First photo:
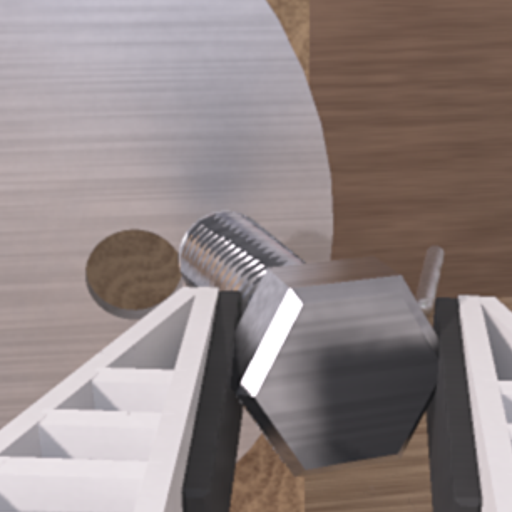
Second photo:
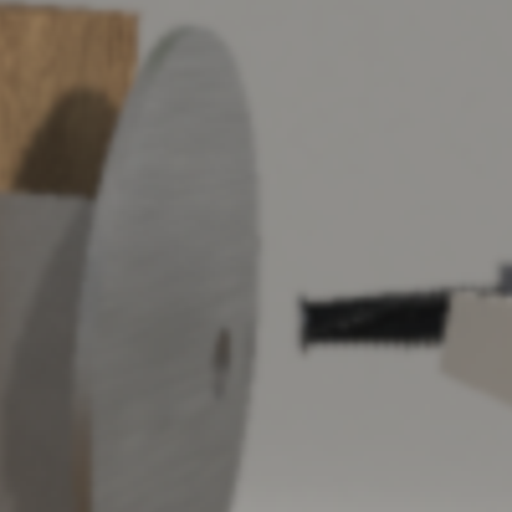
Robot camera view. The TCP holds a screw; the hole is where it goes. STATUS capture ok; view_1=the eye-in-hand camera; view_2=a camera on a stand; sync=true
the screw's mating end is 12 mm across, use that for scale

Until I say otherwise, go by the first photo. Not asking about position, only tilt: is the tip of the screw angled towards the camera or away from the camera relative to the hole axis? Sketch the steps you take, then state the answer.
Tip at x=222, y=255
30 mm back along its center line: x=298, y=329
If it were straight, that would be at x=245, y=366
The difference has a component of 26.5 px towards the camera
At about 8.59 px/mm, that's 26.5 / 8.59 = 3.1 mm
Its tail end leans asin(3.1 / 30) = 6° that way, so its tip points away from the camera
=> away
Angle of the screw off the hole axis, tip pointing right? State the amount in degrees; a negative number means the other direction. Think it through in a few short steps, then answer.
Tip at x=222, y=255
30 mm back along its center line: x=298, y=329
If it were straight, that would be at x=245, y=366
The difference has a component of 55.9 px right
At about 9.61 px/mm, that's 55.9 / 9.61 = 5.8 mm
Its tail end leans asin(5.8 / 30) = 11° that way, so its tip points left
=> -11
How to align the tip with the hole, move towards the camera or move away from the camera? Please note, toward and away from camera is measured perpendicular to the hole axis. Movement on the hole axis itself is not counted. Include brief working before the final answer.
The first photo: tip at x=222, y=255, hole at x=134, y=275
The second photo: tip at x=300, y=324, hole at x=221, y=363
Let g be the gap along the axis, d the offset away from the first photo's camera, and s the offset to the right in the first photo
s ≈ 11.5 mm
In the first photo it looks -2.1 mm out along the axis: 0.4 g + 0.92 d - 0.08 s = -2.1
In the second photo it looks 13.7 mm out along the axis: 0.97 g + 0.05 d + 0.23 s = 13.7
Solving: g = 11.7 mm, d = -6.4 mm
=> away
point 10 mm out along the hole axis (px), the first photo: x=136, y=306
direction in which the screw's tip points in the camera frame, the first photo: [-0.34, -0.33, 0.88]
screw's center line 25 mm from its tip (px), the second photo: x=435, y=317
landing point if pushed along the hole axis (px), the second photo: x=238, y=318
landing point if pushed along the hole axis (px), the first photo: x=215, y=221
